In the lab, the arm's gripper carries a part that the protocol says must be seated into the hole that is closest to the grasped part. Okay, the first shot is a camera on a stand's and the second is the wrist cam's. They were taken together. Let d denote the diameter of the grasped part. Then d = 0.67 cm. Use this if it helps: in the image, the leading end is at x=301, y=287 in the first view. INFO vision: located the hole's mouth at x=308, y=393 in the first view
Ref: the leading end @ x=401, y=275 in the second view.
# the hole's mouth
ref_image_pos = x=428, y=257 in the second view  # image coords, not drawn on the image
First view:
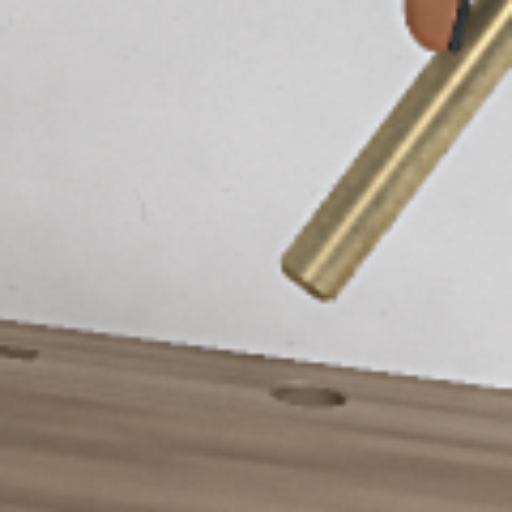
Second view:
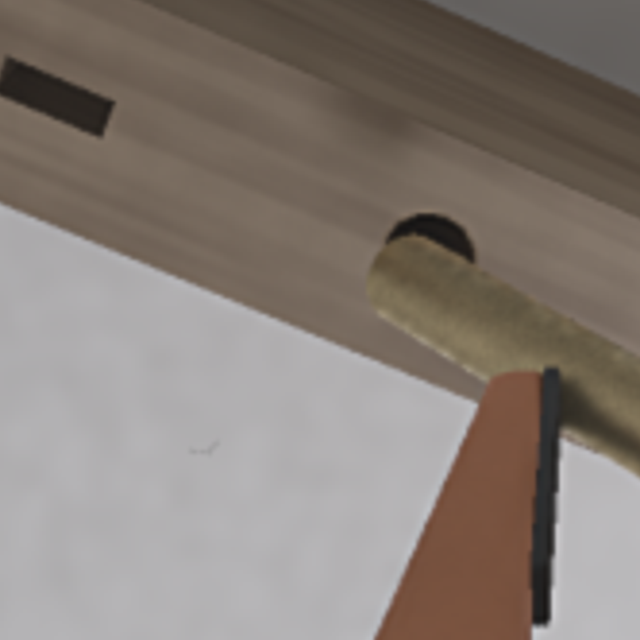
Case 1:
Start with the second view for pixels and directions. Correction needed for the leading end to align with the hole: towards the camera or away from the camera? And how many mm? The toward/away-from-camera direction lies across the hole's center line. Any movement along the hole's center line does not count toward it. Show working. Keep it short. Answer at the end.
The second view: leading end at x=401, y=275, hole at x=428, y=257
The first view: leading end at x=301, y=287, hole at x=308, y=393
Let g be the gap along the axis, d the offset away from the second view's camera, and s the offset to the right in the second view
s ≈ -1.6 mm
In the second view it looks 1.8 mm out along the axis: 0.37 g + 0.93 d + 0.01 s = 1.8
In the first view it looks 10.1 mm out along the axis: 0.95 g - 0.32 d + 0.01 s = 10.1
Solving: g = 10.0 mm, d = -2.0 mm
=> 2.0 mm away
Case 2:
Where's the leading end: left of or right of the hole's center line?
Left
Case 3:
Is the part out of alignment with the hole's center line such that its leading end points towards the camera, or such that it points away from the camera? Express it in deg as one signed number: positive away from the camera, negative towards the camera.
13
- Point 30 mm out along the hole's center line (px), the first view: x=338, y=91
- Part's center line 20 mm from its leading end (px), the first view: x=427, y=119
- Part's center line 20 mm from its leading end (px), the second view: x=538, y=356
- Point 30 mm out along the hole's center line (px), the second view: x=385, y=418
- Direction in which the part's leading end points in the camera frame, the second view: [-0.56, -0.28, 0.78]
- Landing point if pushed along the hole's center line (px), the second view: x=415, y=229
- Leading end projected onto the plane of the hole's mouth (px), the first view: x=292, y=385
